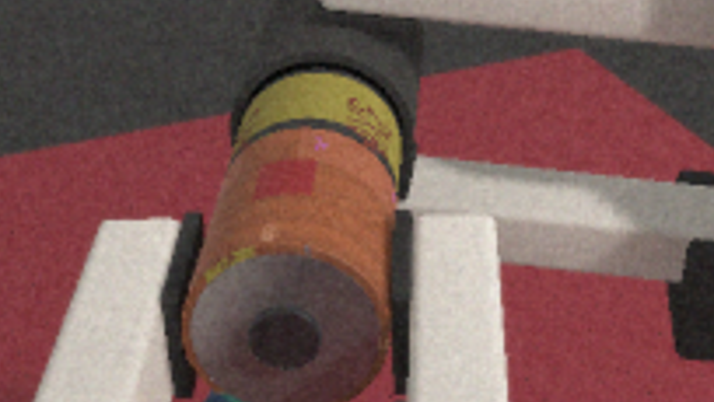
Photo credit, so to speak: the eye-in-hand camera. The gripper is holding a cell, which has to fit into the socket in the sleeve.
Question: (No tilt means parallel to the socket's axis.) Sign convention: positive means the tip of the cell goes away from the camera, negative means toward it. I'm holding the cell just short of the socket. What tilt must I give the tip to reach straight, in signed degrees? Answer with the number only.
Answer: -2

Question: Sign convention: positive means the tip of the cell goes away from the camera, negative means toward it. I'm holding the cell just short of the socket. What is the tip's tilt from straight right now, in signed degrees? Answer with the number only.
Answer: 2

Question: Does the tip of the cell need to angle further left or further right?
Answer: Further right
